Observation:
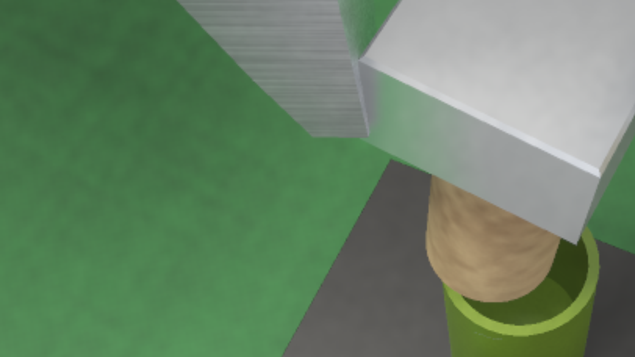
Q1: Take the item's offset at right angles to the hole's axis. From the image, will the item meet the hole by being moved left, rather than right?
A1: No
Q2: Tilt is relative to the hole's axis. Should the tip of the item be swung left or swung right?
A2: It should be swung right.
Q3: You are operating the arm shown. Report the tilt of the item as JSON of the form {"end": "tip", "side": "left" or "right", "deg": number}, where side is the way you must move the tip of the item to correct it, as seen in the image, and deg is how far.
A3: {"end": "tip", "side": "right", "deg": 7}
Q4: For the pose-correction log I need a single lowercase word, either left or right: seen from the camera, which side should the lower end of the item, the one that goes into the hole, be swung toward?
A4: right
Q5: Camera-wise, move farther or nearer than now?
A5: Nearer
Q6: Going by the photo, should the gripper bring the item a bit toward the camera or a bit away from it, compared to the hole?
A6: A bit toward the camera, 1.5 mm.
